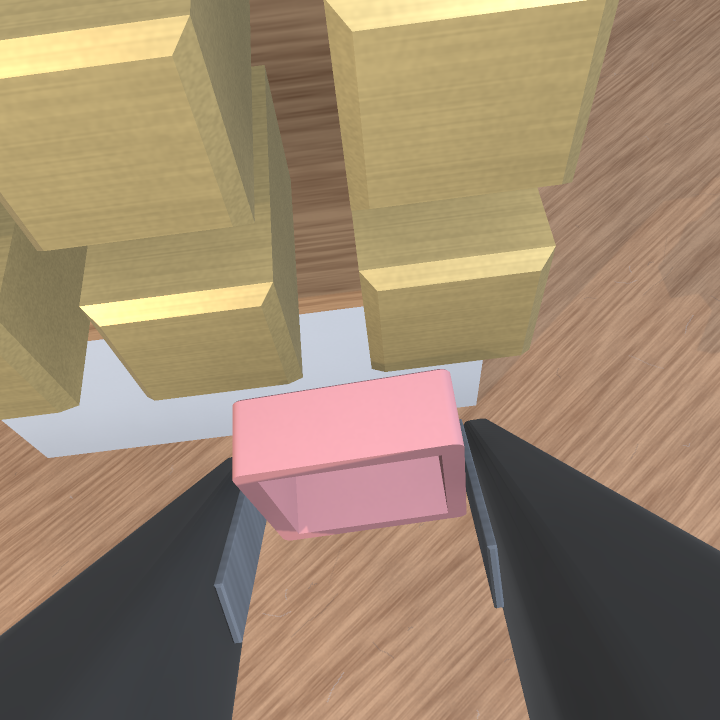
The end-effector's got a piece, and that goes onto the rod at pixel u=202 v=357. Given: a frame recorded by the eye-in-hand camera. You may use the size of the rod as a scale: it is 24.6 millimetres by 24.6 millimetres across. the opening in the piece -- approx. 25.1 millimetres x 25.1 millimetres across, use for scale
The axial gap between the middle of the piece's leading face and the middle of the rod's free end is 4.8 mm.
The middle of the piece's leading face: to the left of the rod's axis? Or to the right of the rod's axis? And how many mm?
22 mm right

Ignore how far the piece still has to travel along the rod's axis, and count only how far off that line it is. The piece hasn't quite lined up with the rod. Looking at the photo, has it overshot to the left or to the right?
It has overshot to the right.

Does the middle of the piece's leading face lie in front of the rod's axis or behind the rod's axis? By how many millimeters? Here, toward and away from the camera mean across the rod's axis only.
16 mm behind

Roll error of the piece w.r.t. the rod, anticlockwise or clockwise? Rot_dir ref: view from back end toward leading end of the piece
anticlockwise

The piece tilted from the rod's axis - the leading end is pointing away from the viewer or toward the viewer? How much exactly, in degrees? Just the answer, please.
0 deg
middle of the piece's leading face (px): (355, 429)
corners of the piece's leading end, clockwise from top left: (229, 400), (449, 366), (455, 452), (282, 478)
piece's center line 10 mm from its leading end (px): (361, 489)
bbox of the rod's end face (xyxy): [99, 306, 288, 400]
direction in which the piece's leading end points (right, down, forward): [-0.10, -0.85, 0.51]
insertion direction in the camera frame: [-0.10, -0.85, 0.51]
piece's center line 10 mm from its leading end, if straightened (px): (361, 489)
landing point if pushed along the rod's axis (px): (352, 402)
